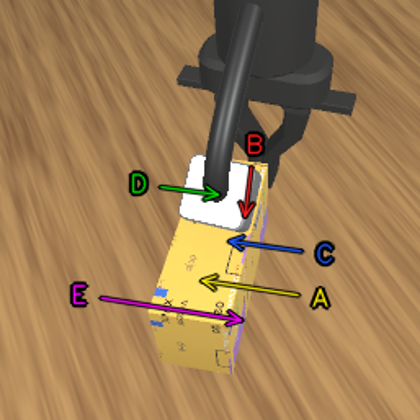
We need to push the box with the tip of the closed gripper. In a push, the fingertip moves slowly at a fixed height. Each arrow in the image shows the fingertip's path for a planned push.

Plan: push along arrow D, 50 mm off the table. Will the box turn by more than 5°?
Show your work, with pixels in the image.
The push goes from [160, 187] to [218, 194].
In the image, it goes mostly right.
The center of mass is at [216, 260]. Projected to the push's height, it's at [214, 238].
The push's line passes above the center of mass.
Pushing right, above the center of mass, turns it clockwise.
Answer: Yes.
